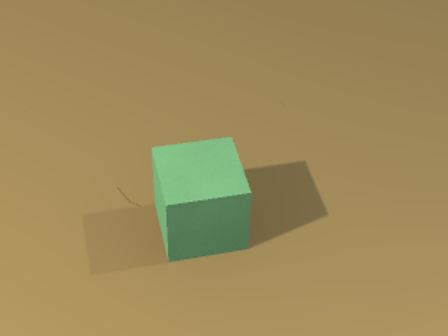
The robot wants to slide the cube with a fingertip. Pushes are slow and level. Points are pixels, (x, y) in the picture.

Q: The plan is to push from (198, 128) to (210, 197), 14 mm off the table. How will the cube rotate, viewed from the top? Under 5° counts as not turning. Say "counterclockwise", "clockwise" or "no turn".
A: clockwise
